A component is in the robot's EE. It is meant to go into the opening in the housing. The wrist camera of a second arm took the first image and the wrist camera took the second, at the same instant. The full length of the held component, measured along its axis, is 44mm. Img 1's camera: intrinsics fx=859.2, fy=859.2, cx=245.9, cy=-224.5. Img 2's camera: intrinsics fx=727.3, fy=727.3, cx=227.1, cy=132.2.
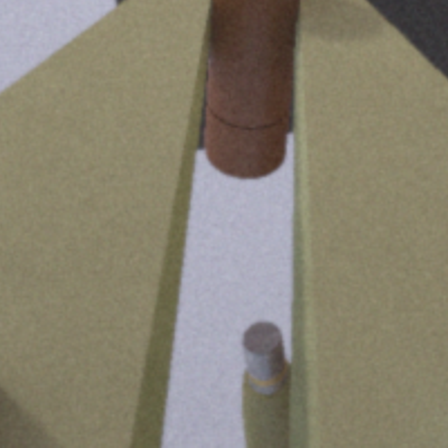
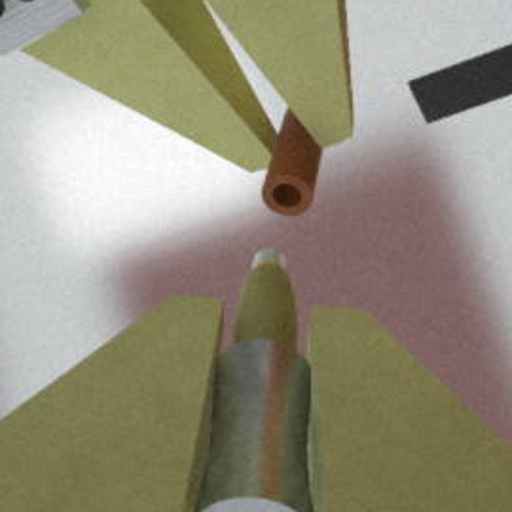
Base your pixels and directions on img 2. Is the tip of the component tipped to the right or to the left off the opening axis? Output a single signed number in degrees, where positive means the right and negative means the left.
-6

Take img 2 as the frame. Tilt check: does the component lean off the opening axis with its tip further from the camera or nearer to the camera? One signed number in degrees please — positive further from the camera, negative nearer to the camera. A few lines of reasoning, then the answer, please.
Tip at (269, 261)
30 mm back along its center line: (259, 423)
If it were straight, that would be at (219, 455)
The difference has a component of 35.1 px nearer to the camera
At about 5.74 px/mm, that's 35.1 / 5.74 = 6.1 mm
Its back end leans asin(6.1 / 30) = 12° that way, so its tip points further from the camera
So: +12

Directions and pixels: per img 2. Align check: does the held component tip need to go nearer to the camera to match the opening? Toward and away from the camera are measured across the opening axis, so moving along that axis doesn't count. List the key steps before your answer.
Img 2: tip at (269, 261), opening at (286, 195)
Img 1: tip at (261, 337), opening at (245, 149)
Let g be the gap along the axis, d the offset away from img 2's camera, and s the offset to the right in img 2
s ≈ -0.1 mm
In img 2 it looks 9.3 mm out along the axis: 0.62 g + 0.78 d = 9.3
In img 1 it looks 18.5 mm out along the axis: 0.76 g - 0.5 d - 0.42 s = 18.5
Solving: g = 21.1 mm, d = -4.8 mm
So: no
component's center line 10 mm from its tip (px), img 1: (275, 413)
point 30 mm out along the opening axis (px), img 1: (231, 364)
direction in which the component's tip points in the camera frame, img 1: [-0.15, -0.97, -0.19]
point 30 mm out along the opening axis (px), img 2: (251, 333)
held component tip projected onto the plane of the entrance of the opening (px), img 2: (292, 172)
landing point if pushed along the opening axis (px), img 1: (274, 177)

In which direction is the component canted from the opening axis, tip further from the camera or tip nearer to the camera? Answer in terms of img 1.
further

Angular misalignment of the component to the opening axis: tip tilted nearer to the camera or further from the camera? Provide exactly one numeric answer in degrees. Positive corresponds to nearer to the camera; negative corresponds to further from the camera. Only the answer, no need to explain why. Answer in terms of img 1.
-5
